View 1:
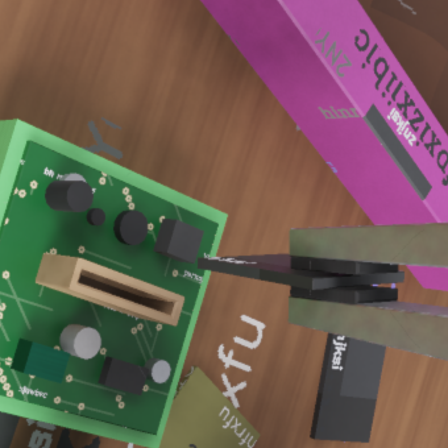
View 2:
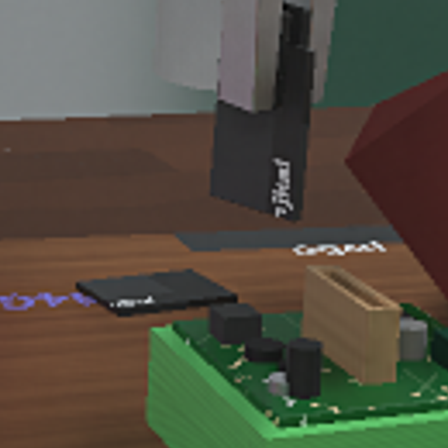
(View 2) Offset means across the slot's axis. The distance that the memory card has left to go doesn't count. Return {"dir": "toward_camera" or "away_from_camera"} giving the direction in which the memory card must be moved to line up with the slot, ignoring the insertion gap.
{"dir": "toward_camera"}

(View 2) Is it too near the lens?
No

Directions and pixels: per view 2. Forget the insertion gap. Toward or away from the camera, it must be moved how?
Toward the camera

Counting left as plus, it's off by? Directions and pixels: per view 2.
19 mm

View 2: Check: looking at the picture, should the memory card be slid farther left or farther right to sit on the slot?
Farther right

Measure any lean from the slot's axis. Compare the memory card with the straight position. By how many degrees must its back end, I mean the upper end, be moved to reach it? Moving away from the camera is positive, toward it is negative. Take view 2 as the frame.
-2°
